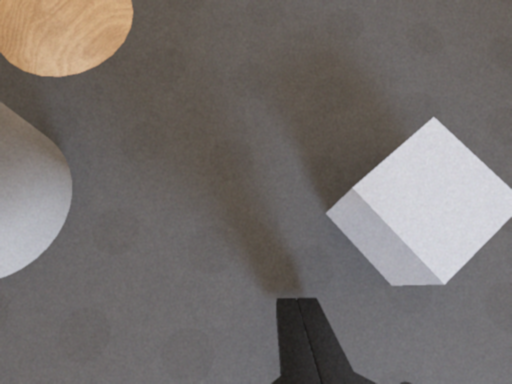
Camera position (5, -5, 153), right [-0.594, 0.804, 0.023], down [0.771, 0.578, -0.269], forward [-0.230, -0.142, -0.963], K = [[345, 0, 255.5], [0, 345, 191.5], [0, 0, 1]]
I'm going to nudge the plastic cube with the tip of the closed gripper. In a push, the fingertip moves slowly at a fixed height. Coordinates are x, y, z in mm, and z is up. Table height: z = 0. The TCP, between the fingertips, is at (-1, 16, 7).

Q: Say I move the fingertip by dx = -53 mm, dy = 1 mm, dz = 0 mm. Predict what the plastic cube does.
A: It slides, and turns clockwise by about 25° (seen from above).
